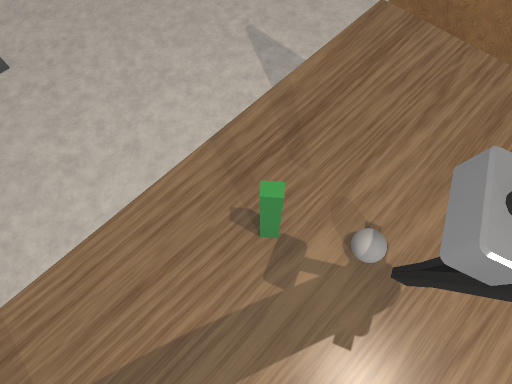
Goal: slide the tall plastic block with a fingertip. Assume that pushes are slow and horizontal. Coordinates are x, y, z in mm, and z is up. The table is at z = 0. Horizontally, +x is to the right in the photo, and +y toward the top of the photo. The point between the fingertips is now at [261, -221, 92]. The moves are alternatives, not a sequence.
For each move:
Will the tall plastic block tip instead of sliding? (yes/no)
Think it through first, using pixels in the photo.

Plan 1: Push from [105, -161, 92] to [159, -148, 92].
Center of mass: [270, 213]
Path: [217, 211] to [275, 198]
The push is 92 mm up, and the edge of the base is 12 mm past the center of mass.
Tipping takes table friction over about 0.1, and most tables have more.
Answer: yes

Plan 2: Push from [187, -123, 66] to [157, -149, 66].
Center of mass: [270, 213]
Path: [301, 186] to [272, 209]
The push is 66 mm up, and the edge of the base is 13 mm past the center of mass.
Tipping takes table friction over about 0.2, and most tables have more.
Answer: yes
